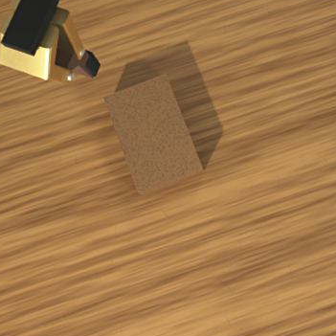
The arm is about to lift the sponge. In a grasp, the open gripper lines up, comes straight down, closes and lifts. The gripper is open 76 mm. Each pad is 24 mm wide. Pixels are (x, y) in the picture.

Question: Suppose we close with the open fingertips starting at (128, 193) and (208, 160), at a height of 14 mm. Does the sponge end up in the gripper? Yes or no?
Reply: Yes
